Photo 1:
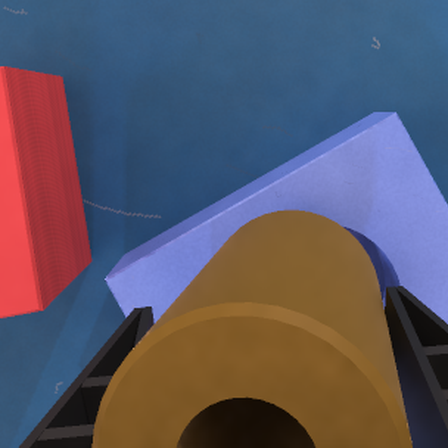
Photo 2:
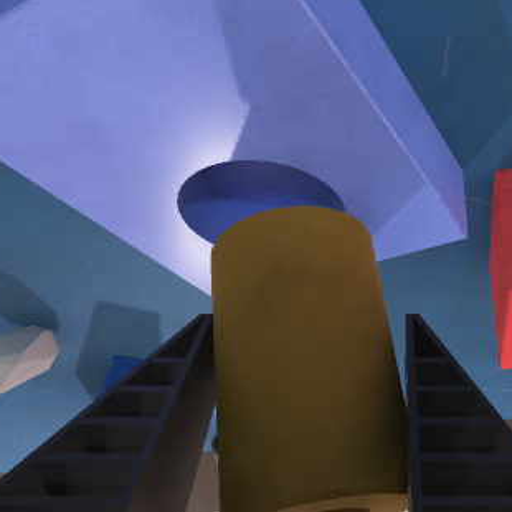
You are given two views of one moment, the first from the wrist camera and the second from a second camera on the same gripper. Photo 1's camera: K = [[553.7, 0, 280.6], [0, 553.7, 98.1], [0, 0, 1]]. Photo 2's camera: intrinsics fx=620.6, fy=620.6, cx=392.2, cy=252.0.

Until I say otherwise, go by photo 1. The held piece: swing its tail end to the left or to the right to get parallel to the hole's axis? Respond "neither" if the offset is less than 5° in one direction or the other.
Right

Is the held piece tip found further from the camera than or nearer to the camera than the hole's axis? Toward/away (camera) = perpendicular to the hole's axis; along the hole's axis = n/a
Nearer

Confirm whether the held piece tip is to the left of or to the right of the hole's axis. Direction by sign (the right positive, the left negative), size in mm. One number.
-5

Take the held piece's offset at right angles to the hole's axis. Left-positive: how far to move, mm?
-5 mm
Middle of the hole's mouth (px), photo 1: (320, 307)
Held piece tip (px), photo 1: (293, 296)
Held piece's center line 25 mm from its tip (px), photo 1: (280, 343)
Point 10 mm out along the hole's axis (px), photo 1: (327, 323)
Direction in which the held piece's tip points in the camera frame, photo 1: [0.11, 0.02, 0.99]
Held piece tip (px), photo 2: (293, 254)
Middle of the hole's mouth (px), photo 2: (263, 215)
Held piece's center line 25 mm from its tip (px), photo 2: (304, 348)
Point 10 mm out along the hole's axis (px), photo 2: (259, 250)
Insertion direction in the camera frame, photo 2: [0.00, -0.85, 0.53]
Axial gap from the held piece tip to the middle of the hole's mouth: 8 mm
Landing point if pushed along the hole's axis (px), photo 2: (296, 228)
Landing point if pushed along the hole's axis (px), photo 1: (290, 285)
